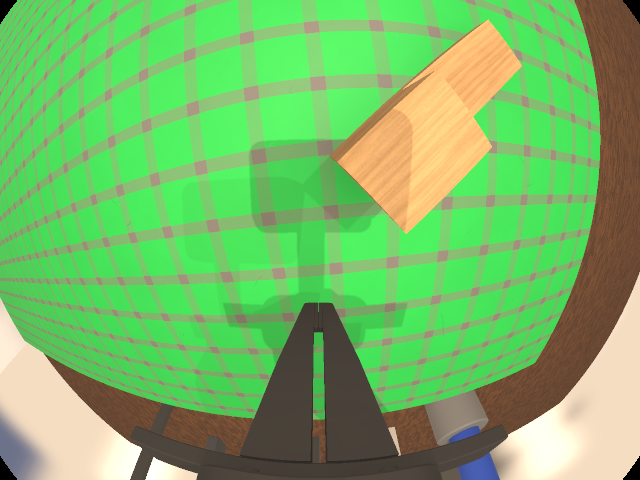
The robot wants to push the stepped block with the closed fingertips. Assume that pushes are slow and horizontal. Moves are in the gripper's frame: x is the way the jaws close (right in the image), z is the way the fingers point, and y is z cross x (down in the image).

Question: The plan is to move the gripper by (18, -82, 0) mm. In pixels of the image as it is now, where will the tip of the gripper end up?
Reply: (361, 144)

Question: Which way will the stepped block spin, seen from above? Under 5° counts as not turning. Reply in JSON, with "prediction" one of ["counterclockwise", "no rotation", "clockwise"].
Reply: {"prediction": "clockwise"}
